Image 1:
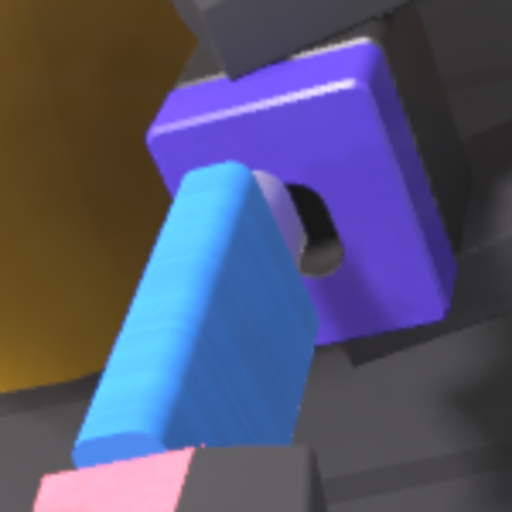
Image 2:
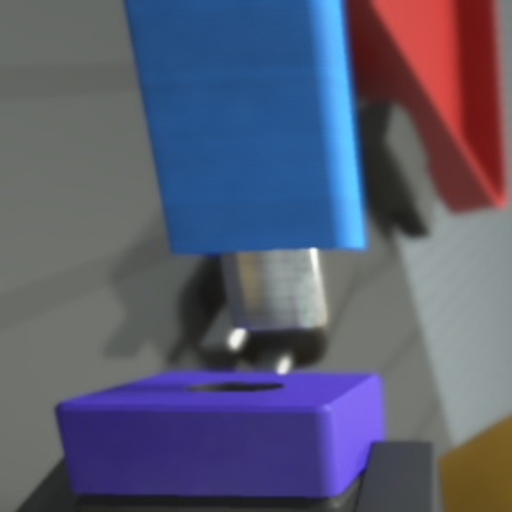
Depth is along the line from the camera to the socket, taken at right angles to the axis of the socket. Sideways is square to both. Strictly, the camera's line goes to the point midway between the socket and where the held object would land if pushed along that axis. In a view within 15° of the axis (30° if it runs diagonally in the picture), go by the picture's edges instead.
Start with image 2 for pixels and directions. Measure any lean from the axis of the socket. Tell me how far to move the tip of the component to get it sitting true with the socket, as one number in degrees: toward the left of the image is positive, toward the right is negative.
2°
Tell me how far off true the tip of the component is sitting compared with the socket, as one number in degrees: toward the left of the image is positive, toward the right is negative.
-2°
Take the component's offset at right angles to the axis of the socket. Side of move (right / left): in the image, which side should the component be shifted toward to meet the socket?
Left
